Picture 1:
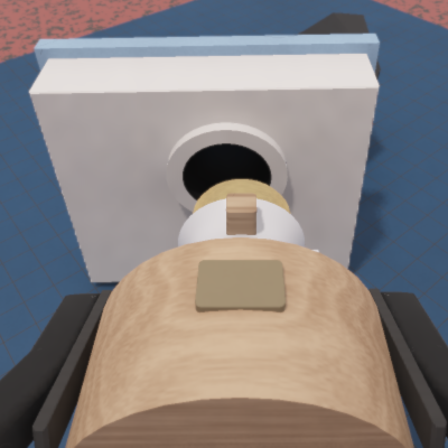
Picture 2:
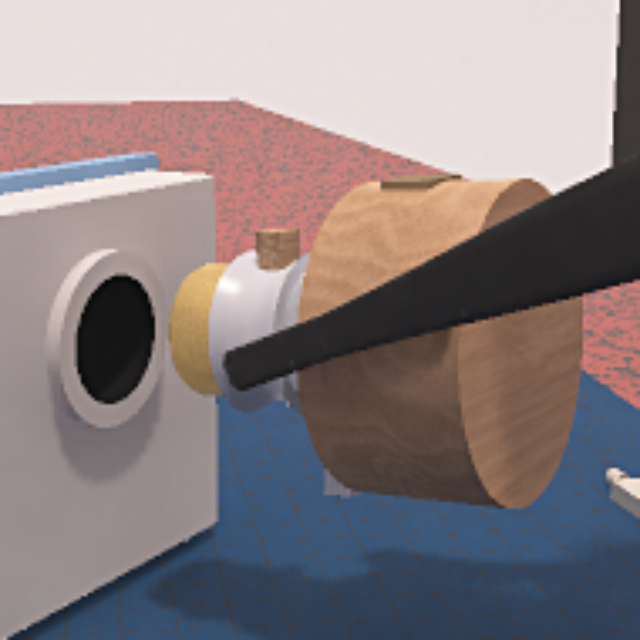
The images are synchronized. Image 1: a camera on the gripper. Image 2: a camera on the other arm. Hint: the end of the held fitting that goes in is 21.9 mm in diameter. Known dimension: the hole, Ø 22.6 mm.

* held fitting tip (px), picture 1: (241, 215)
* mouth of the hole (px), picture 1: (227, 178)
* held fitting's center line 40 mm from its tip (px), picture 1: (240, 381)
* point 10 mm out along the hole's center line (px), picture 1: (226, 206)
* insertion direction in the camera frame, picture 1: [-0.01, -0.62, 0.78]
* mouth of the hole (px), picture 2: (116, 339)
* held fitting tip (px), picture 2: (205, 329)
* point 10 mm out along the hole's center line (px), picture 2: (163, 346)
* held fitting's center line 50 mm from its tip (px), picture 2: (483, 342)
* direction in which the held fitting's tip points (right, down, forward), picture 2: [-0.83, -0.03, 0.55]
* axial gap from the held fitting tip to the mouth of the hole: 16 mm
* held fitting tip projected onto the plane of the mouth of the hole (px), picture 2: (129, 319)
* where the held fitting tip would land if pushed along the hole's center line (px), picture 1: (241, 169)
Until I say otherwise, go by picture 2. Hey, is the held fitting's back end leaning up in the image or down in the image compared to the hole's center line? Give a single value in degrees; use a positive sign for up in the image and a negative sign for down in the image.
4
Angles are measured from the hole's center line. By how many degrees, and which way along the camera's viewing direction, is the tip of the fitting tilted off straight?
2° away from the camera
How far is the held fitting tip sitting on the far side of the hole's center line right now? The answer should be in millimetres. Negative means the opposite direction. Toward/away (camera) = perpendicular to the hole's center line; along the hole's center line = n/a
3
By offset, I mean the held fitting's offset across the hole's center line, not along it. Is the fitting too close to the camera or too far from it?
Too far
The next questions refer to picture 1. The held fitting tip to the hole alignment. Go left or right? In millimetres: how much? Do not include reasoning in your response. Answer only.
left, 4 mm
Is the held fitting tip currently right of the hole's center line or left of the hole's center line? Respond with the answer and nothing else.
right
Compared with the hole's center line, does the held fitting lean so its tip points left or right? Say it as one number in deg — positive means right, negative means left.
0
